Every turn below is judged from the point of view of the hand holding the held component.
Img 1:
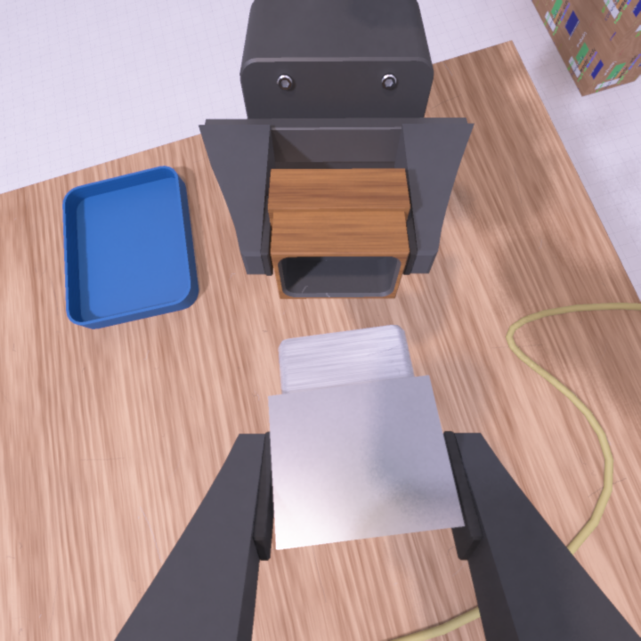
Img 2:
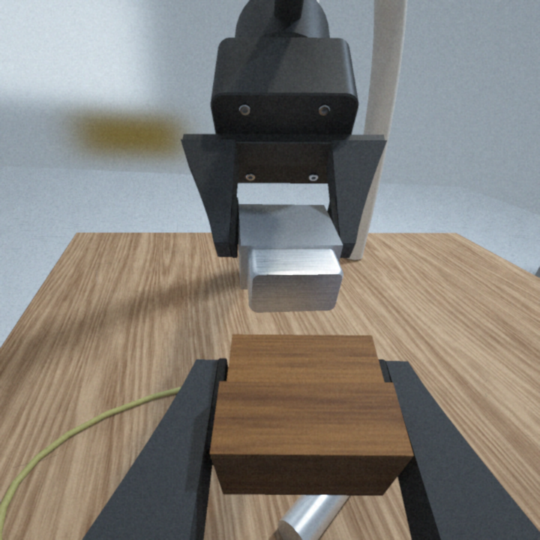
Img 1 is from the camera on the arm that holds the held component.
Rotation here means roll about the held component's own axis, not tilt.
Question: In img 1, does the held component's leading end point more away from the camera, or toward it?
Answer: Away

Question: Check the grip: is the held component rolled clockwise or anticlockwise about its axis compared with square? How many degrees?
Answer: 4 degrees anticlockwise

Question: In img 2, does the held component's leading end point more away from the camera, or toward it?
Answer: Toward
